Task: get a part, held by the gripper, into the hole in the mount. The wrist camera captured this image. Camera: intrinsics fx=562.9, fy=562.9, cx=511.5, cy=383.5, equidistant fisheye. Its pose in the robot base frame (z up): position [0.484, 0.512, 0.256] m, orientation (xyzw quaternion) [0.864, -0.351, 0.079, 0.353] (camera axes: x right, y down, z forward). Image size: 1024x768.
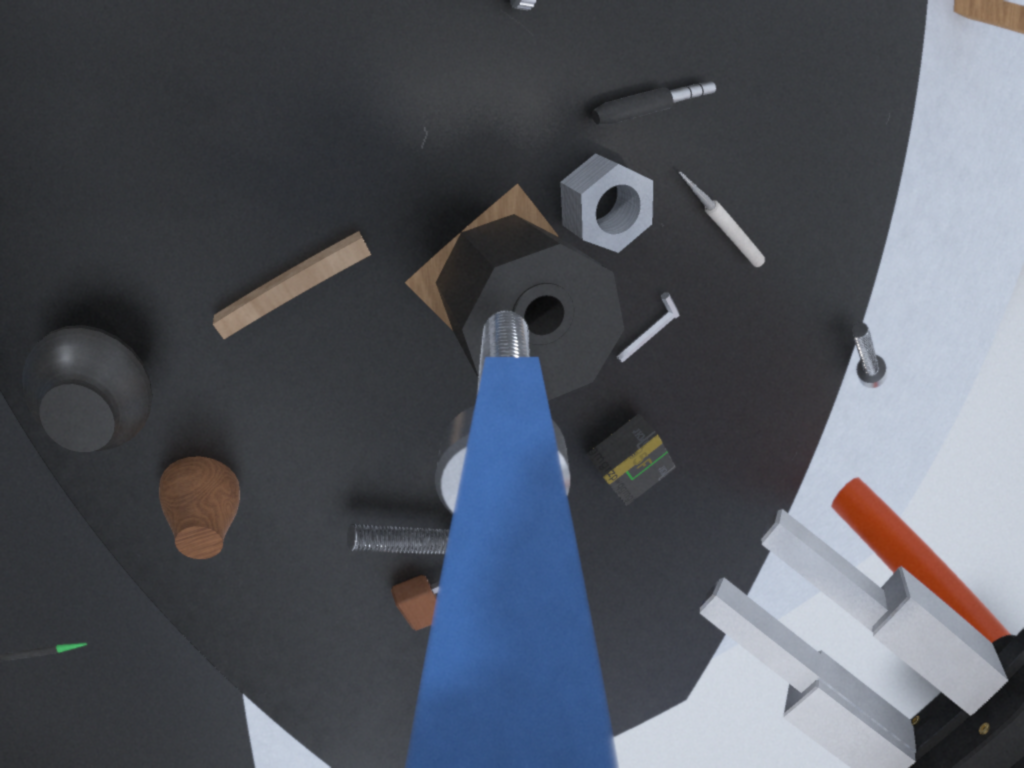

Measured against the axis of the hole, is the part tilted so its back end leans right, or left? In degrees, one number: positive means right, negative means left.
-16.9
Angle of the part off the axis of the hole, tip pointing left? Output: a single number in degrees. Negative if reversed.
-16.9
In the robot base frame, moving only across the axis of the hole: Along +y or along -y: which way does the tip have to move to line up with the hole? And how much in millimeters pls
-y, 11.4 mm
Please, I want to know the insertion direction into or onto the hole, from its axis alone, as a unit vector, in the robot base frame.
[0.00, -0.16, -0.99]
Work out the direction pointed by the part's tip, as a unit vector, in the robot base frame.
[0.23, -0.33, -0.92]
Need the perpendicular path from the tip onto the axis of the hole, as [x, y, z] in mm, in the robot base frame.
[13.8, -11.4, 1.9]
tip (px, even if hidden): [505, 330]
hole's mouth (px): [544, 315]
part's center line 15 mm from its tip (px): [505, 348]
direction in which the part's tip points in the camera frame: [0.00, -0.49, 0.87]
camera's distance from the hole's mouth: 21.2 cm
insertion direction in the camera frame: [-0.29, -0.46, 0.84]
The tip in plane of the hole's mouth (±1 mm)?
no
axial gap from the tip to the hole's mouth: 9.9 mm
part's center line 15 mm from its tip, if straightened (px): [518, 347]
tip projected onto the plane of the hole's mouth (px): [498, 320]
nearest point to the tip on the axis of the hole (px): [553, 325]
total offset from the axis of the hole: 18.0 mm
